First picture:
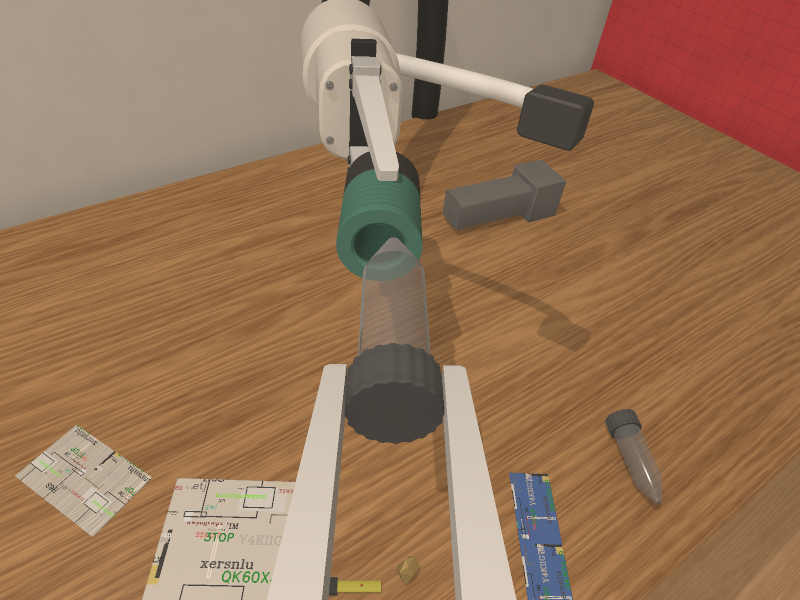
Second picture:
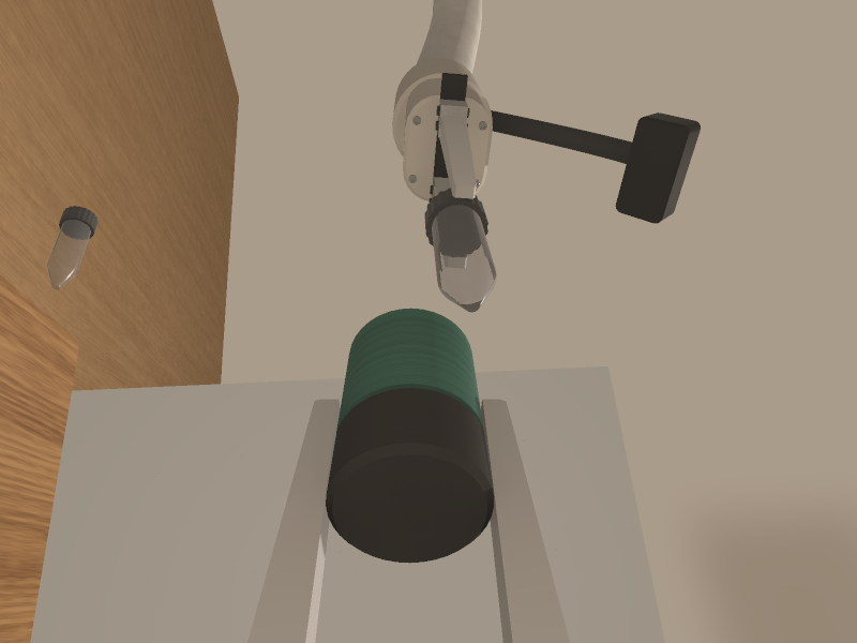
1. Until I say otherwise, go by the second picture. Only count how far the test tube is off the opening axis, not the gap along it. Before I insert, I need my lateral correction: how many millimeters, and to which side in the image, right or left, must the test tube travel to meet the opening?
20.5 mm, left
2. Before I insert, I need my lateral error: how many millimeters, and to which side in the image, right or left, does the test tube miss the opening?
20.5 mm, right
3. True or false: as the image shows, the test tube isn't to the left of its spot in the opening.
True
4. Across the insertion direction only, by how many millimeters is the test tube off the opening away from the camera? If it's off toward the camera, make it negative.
-2.9 mm
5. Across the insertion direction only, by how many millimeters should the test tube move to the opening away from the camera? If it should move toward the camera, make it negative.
+2.9 mm
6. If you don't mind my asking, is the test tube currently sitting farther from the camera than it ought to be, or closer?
closer
